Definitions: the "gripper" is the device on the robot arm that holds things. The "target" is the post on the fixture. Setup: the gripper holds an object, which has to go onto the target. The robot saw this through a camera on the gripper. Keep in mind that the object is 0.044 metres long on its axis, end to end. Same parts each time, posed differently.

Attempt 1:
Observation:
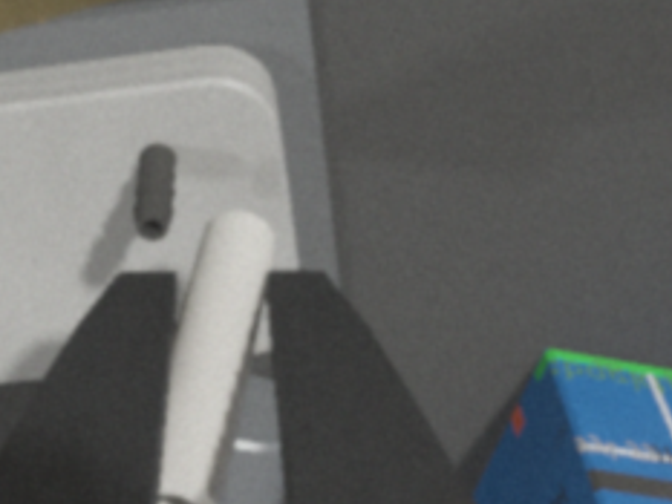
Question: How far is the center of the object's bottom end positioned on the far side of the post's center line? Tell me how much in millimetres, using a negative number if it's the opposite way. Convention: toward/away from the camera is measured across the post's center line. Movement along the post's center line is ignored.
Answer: 0.9
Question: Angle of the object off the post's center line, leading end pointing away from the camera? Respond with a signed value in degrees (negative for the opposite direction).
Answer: -0.6
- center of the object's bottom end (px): (238, 240)
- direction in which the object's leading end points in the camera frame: [0.14, -0.57, 0.81]

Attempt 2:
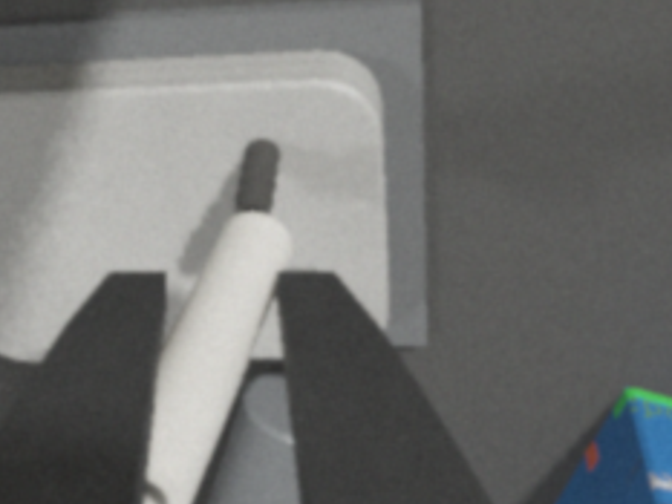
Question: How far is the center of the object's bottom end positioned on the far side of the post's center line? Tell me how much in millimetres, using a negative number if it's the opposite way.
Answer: -0.6
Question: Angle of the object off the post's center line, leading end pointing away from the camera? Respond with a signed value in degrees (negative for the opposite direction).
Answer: -1.9
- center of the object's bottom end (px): (256, 242)
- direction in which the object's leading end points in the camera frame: [0.26, -0.53, 0.81]

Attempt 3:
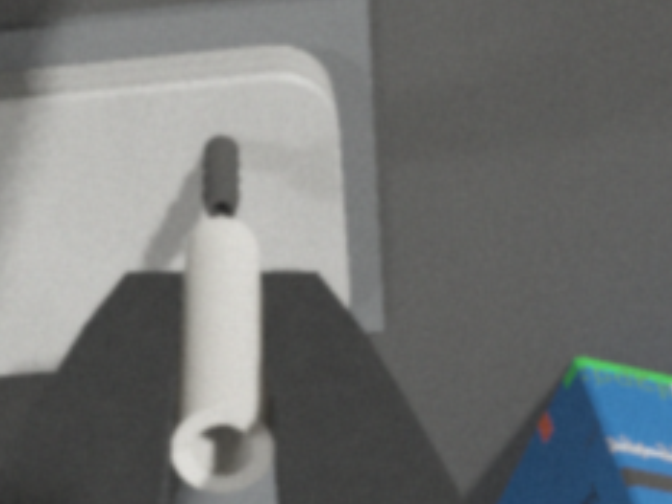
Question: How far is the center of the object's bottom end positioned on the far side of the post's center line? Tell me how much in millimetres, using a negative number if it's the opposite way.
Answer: 1.2
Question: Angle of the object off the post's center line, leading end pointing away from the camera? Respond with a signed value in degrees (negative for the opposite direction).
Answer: 9.2
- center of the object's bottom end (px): (221, 250)
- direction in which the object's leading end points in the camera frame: [-0.01, -0.39, 0.92]

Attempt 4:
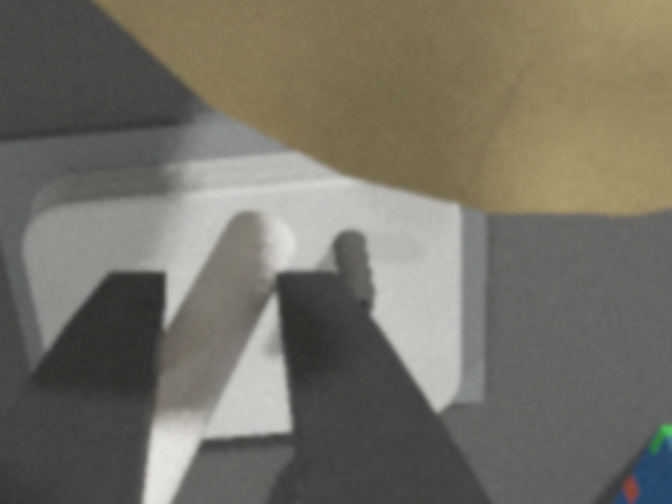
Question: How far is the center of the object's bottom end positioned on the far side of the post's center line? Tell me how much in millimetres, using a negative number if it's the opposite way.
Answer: -19.5
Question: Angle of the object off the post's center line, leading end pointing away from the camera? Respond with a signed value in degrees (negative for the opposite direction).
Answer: -5.0
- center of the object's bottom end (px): (260, 238)
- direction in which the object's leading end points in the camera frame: [0.35, -0.60, 0.72]

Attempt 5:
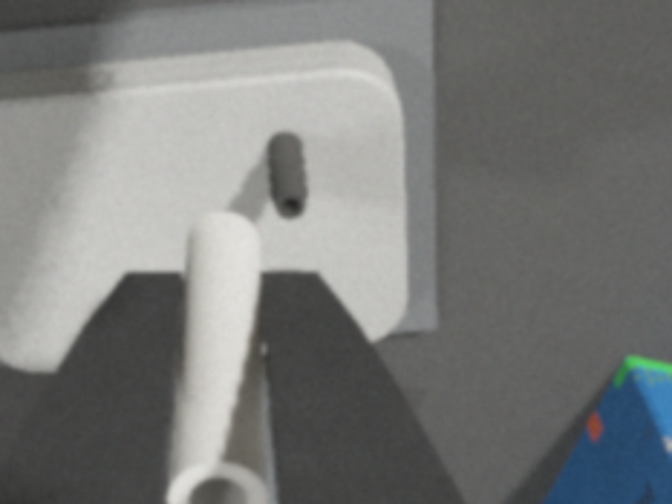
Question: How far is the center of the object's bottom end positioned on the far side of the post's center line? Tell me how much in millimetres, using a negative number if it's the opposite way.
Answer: 0.3
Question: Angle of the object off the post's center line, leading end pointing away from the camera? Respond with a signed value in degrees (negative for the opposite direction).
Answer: 0.6
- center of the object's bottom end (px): (222, 242)
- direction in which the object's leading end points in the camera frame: [0.00, -0.52, 0.85]

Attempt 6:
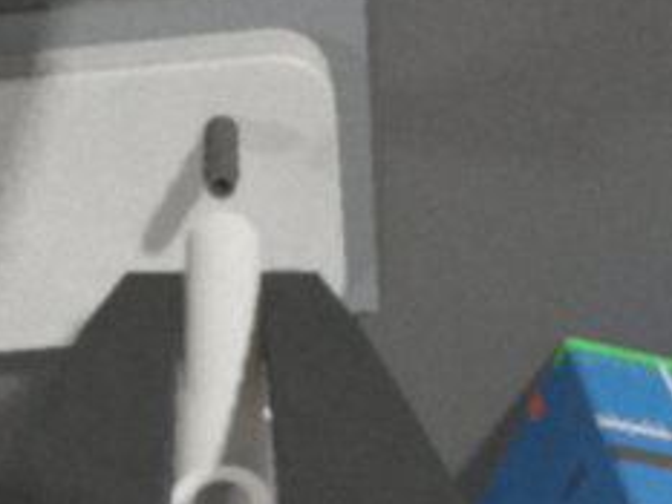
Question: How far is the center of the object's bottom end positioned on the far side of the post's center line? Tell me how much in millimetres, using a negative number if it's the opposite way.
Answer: 0.0
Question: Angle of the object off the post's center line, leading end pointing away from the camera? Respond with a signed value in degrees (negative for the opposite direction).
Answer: 0.0
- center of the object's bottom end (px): (221, 242)
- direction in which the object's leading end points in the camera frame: [-0.01, -0.53, 0.85]

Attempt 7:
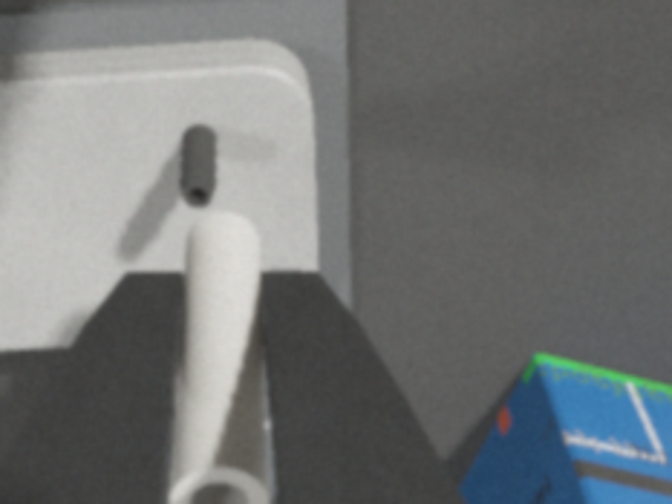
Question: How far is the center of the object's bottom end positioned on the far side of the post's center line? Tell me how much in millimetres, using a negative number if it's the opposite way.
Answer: -1.4
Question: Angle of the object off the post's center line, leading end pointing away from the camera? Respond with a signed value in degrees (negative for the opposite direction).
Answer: -0.3
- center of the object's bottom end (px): (222, 242)
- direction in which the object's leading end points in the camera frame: [0.00, -0.54, 0.84]

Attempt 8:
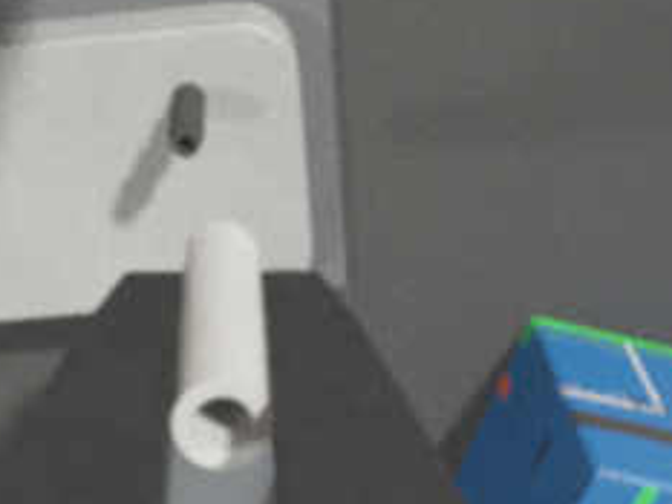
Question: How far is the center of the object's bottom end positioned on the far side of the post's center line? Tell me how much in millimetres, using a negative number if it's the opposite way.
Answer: 5.1
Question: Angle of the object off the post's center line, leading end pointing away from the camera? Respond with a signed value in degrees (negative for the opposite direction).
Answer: 10.4
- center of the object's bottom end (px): (221, 254)
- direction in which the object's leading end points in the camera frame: [-0.01, -0.32, 0.95]
